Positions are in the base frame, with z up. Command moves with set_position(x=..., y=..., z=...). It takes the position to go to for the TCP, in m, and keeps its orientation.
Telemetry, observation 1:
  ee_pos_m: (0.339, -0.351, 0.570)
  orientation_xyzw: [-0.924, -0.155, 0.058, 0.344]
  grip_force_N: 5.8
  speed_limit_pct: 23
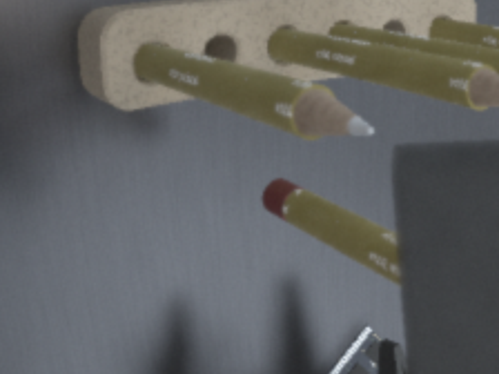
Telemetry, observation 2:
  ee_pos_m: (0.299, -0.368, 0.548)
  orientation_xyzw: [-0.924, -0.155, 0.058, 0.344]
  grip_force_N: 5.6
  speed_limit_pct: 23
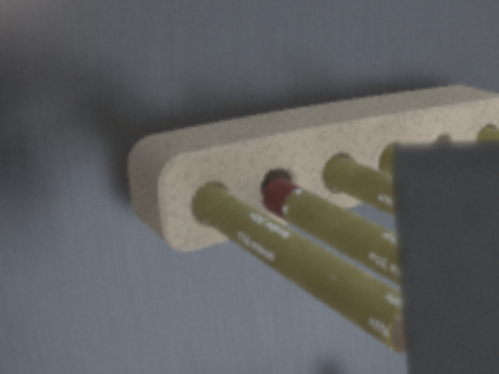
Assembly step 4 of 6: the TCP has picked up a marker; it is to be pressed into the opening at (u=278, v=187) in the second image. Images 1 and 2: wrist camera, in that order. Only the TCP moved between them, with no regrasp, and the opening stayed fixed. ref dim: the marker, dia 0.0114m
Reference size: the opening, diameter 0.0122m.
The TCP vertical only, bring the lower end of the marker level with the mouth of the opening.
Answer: set_position(x=0.299, y=-0.368, z=0.543)
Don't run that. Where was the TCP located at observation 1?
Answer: (0.339, -0.351, 0.570)
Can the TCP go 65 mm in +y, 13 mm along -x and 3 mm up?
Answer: set_position(x=0.286, y=-0.303, z=0.551)
